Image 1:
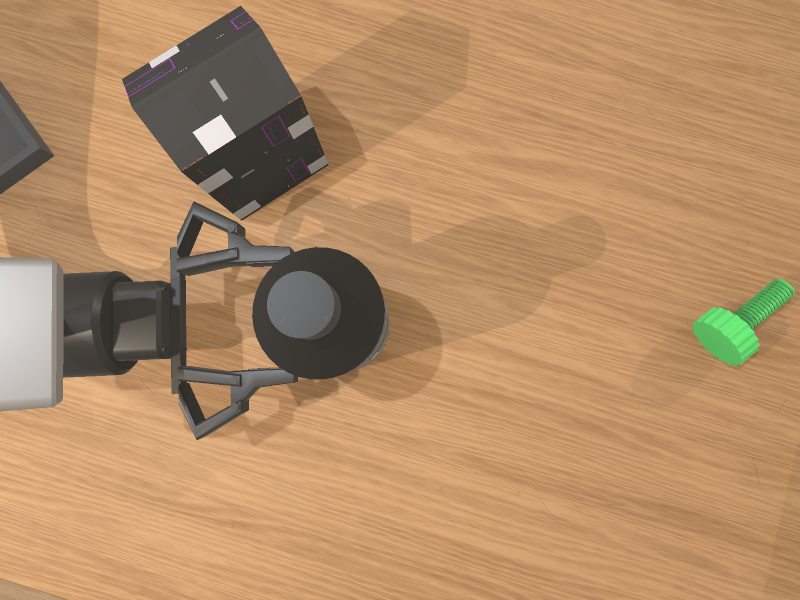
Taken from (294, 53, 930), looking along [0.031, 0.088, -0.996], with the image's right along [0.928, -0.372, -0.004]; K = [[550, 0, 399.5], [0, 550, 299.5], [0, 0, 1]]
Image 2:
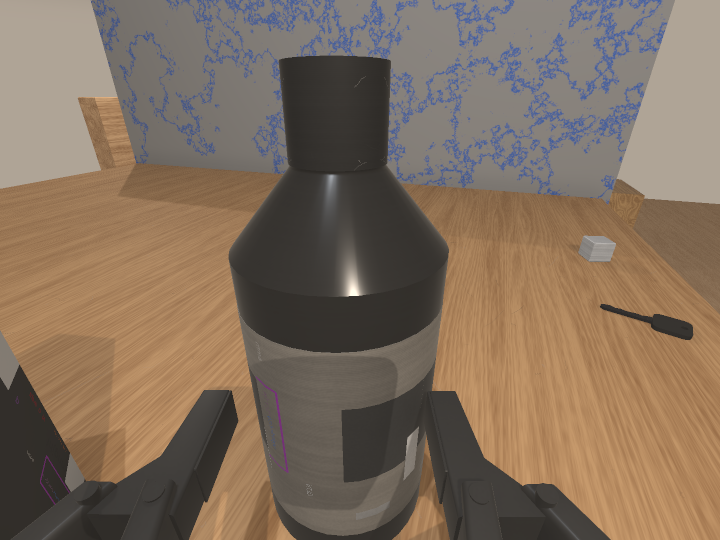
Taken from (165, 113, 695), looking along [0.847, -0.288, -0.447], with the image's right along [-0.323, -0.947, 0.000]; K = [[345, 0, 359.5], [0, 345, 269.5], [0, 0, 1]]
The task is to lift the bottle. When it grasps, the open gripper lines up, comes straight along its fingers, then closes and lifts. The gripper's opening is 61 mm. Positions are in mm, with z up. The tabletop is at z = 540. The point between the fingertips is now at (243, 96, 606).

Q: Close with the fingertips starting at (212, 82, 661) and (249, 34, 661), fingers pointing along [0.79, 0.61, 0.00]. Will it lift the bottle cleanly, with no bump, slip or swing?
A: No
